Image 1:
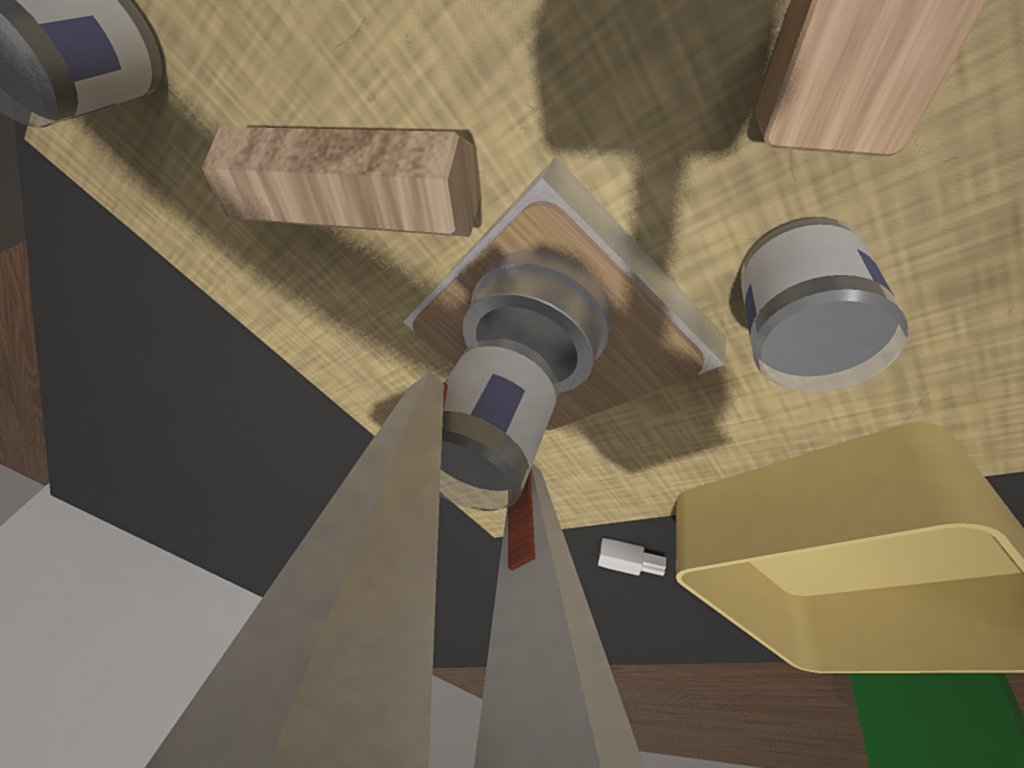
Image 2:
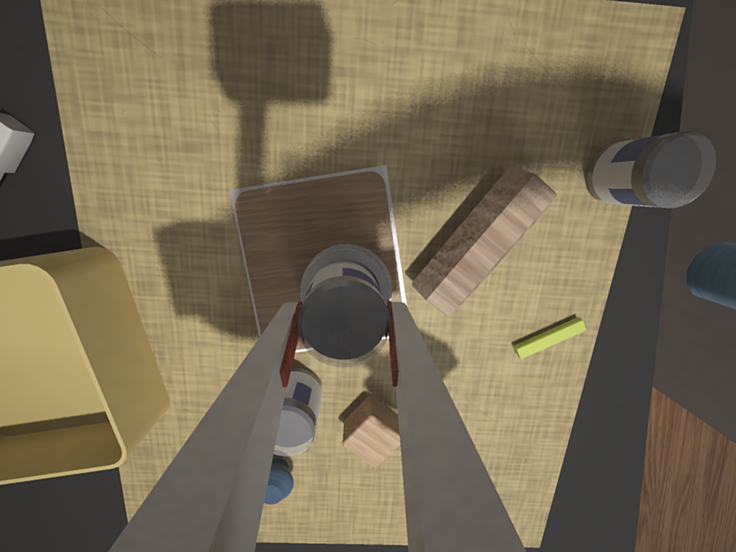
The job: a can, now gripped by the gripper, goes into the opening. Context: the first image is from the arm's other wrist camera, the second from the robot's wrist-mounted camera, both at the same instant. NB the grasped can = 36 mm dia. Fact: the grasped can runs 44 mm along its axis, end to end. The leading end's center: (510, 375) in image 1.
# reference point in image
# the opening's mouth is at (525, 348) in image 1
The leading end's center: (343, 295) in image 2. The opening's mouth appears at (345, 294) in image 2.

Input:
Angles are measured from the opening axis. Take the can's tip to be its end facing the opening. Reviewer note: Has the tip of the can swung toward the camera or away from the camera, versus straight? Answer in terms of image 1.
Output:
The tip has swung 6° away from the camera.
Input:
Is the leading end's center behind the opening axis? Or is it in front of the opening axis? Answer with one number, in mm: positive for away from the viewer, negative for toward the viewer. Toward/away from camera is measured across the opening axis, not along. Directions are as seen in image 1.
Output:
1
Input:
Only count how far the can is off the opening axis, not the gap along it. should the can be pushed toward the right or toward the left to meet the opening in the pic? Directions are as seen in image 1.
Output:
toward the right
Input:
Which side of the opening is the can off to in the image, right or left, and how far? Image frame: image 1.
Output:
Left, 1 mm
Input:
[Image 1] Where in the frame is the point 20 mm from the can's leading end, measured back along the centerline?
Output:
(490, 416)
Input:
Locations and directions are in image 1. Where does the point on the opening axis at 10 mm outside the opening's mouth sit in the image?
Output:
(516, 368)
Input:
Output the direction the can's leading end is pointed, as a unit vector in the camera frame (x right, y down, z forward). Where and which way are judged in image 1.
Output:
[0.33, -0.67, 0.67]
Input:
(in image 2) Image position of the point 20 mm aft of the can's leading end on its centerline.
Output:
(343, 307)
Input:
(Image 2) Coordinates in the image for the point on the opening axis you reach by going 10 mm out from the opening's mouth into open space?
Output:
(344, 297)
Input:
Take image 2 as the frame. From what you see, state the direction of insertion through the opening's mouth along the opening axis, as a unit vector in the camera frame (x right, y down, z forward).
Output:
[-0.01, -0.13, 0.99]
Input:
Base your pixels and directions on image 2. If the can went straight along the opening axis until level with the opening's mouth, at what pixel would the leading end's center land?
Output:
(345, 291)
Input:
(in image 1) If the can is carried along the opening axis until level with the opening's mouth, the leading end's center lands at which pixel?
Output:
(522, 350)
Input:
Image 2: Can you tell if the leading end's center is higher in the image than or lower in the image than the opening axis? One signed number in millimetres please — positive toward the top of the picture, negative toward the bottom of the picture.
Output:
2
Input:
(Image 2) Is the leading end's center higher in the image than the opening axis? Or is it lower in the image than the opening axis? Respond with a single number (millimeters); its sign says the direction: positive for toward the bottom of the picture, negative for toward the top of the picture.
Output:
-2
